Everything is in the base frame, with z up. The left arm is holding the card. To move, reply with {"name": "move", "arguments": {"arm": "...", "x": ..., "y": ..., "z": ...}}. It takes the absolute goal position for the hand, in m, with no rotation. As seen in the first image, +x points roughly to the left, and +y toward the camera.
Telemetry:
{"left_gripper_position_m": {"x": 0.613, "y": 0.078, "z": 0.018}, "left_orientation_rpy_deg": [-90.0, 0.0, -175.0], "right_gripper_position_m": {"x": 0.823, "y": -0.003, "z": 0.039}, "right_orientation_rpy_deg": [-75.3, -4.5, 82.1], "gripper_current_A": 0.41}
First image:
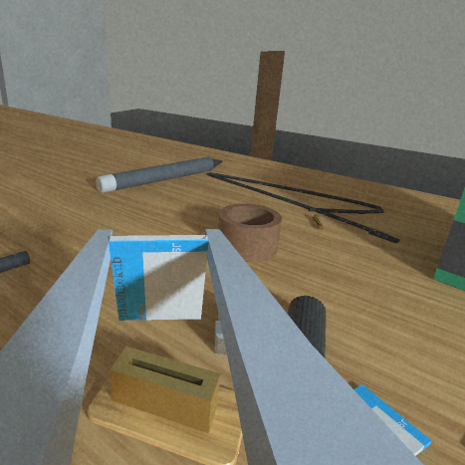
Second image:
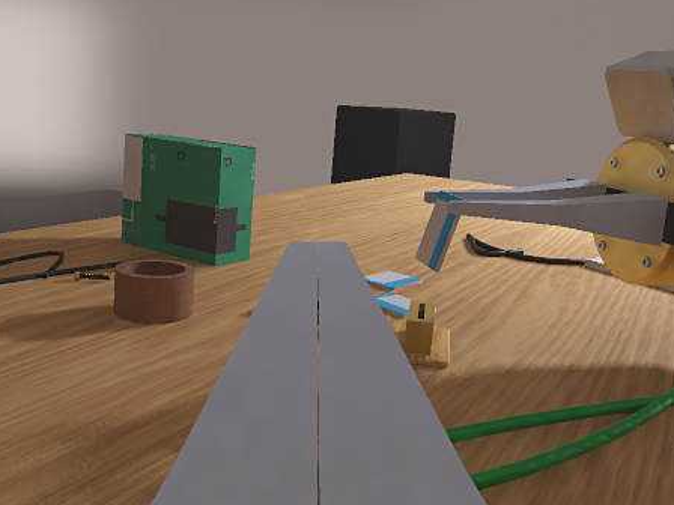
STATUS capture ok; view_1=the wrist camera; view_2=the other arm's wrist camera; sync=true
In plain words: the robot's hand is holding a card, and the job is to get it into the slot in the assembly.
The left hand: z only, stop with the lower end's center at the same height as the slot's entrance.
{"name": "move", "arguments": {"arm": "left", "x": 0.613, "y": 0.078, "z": -0.003}}

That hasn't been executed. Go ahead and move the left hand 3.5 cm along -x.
{"name": "move", "arguments": {"arm": "left", "x": 0.578, "y": 0.078, "z": 0.018}}
